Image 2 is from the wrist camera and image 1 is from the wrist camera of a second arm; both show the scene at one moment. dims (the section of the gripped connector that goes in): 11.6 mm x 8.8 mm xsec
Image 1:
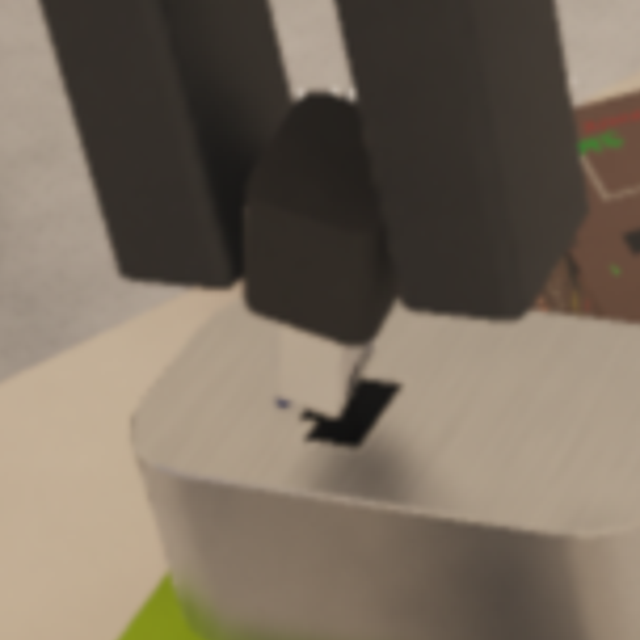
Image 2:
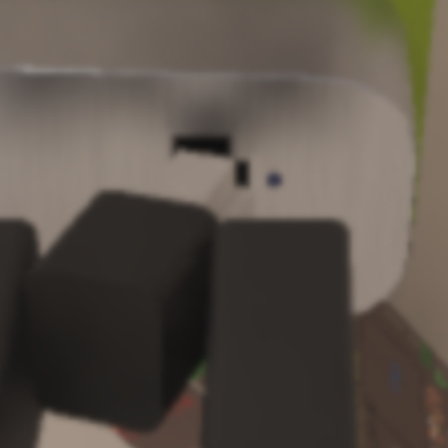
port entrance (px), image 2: [201, 176]
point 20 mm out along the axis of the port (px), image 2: [192, 286]
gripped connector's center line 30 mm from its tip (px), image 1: [339, 176]
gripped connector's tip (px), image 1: [328, 371]
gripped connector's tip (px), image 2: [207, 200]
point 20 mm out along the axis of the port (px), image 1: [318, 260]
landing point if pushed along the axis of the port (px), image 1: [340, 418]
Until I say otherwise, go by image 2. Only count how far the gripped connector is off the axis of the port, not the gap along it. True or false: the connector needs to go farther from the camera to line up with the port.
True
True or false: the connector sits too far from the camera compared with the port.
False
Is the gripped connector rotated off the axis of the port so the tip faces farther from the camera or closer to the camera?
farther
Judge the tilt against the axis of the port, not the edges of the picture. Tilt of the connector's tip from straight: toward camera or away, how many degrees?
Away, 6°
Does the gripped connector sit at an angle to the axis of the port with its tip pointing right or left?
right
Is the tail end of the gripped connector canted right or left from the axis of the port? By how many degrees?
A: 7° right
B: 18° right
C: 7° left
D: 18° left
D
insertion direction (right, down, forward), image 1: [0.08, 0.74, 0.66]
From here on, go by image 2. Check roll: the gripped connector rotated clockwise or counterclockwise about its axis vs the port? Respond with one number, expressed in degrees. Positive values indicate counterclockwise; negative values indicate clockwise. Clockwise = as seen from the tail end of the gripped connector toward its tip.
+2
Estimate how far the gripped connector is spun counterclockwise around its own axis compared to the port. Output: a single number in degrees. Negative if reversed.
+2
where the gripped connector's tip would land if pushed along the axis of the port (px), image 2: [210, 167]
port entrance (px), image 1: [354, 412]
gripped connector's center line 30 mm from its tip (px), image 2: [102, 341]
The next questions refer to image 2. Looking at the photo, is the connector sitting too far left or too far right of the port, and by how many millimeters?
Too far right, 0.9 mm
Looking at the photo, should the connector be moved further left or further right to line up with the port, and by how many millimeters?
Further left, 0.9 mm
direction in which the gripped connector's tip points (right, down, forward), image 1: [-0.17, 0.58, 0.80]
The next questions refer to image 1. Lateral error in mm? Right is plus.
-1.6 mm
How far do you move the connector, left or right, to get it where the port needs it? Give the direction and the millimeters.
1.6 mm right
